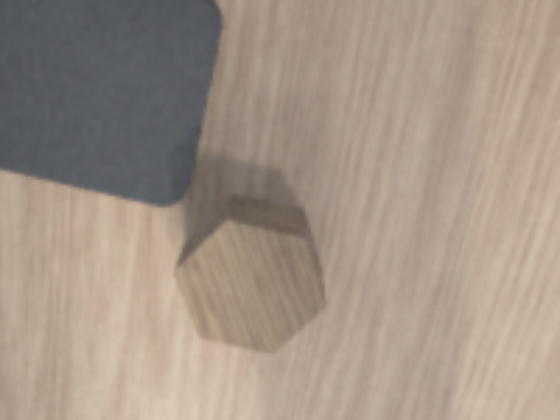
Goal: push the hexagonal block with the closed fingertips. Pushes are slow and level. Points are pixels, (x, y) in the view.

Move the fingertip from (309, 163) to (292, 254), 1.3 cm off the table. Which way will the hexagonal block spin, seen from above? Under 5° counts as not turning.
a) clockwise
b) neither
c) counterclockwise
a
